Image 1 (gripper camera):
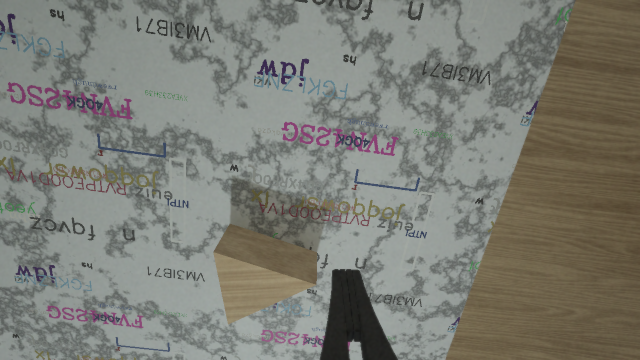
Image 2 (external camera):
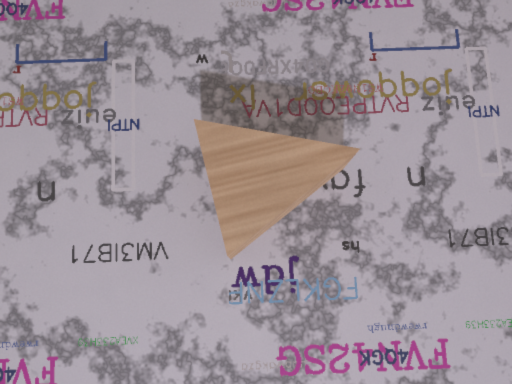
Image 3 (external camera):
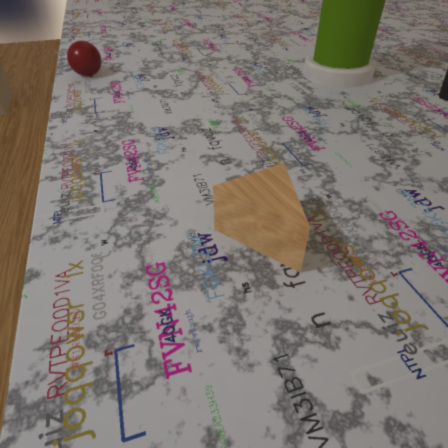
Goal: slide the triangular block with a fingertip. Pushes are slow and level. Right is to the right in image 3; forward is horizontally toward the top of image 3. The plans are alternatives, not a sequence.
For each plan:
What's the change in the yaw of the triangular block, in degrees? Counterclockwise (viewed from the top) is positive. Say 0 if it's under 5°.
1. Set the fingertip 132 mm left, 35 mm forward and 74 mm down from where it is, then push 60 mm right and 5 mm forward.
-11
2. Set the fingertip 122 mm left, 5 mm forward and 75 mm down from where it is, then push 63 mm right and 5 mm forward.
23
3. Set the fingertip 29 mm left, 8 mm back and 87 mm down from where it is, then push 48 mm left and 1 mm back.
-39
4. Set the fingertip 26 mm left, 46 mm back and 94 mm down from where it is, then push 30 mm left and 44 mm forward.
-12
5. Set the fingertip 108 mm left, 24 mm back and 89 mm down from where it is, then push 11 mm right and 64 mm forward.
-35
